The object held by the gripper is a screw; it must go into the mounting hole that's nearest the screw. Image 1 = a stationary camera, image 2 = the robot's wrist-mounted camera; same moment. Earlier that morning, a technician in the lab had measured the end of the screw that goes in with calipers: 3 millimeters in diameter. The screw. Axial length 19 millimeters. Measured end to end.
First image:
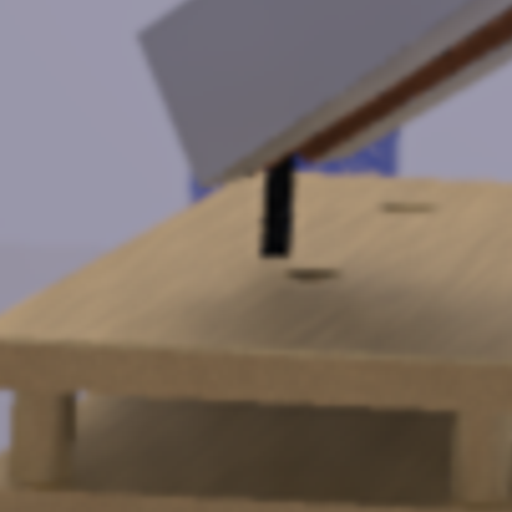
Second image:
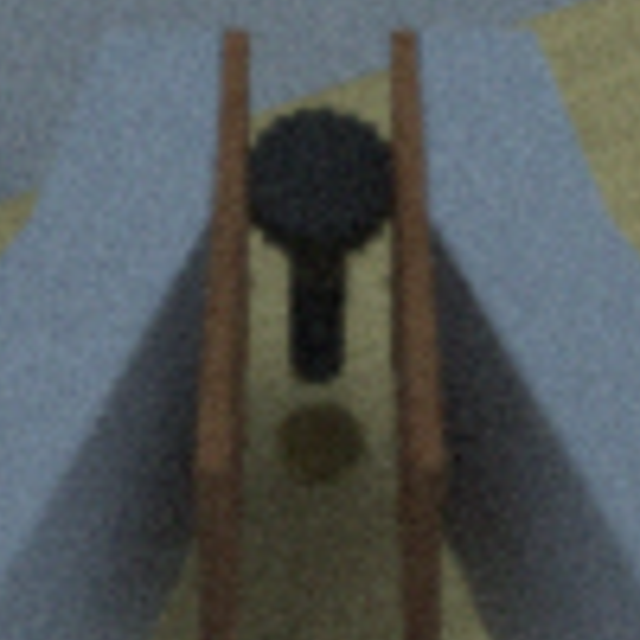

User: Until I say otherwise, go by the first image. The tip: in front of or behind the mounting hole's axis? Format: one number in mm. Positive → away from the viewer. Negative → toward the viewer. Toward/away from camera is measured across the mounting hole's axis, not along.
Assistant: 2.1
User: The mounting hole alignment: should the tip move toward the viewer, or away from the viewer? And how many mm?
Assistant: Toward, 2.1 mm
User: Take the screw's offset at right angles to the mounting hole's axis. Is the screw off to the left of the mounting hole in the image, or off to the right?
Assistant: It's off to the left.
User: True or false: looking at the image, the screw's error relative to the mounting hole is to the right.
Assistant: False
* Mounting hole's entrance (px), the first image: (311, 274)
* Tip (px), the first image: (275, 255)
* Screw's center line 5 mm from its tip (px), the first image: (278, 195)
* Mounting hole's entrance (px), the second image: (320, 435)
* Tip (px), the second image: (317, 360)
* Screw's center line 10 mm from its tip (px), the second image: (318, 265)
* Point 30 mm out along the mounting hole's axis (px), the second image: (320, 126)
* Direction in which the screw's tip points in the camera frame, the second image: [-0.01, 0.54, 0.84]
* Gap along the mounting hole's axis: 1.2 mm
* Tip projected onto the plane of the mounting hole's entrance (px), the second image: (317, 370)
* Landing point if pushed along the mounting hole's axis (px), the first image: (274, 269)
